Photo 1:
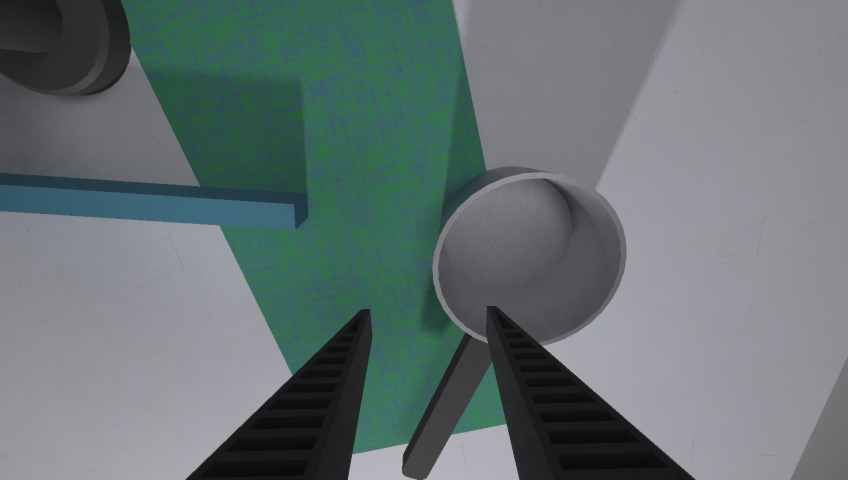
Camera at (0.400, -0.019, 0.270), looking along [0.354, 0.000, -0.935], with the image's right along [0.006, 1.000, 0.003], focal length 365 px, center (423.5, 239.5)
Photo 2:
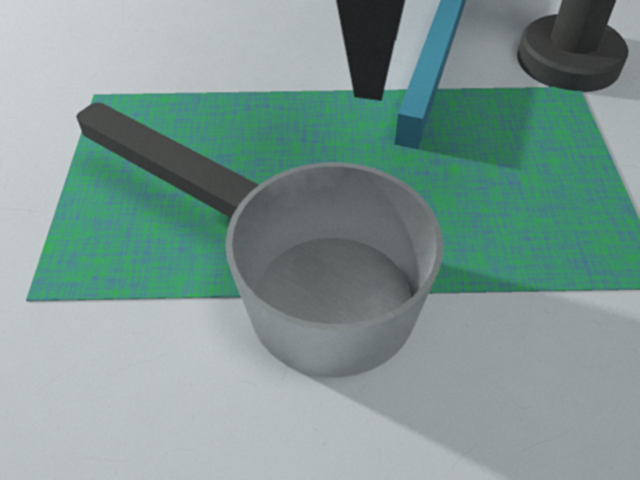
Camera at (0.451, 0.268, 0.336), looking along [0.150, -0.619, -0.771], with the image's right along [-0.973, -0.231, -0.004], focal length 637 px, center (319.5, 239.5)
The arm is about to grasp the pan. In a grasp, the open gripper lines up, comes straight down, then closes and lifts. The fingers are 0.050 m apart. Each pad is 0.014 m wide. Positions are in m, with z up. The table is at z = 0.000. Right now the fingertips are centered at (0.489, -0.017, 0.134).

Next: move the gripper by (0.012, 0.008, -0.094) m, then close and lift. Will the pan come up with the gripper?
Yes

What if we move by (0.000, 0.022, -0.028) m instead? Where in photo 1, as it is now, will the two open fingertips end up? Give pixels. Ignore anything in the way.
(422, 291) and (521, 289)

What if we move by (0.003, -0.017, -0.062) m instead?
(357, 269) and (441, 266)

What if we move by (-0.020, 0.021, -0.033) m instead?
(420, 251) and (520, 248)

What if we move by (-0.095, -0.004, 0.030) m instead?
(322, 81) and (511, 75)

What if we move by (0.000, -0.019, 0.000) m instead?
(327, 323) and (442, 320)

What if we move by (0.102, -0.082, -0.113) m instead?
(297, 352) and (357, 350)

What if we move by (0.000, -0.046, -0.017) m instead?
(280, 303) and (384, 300)
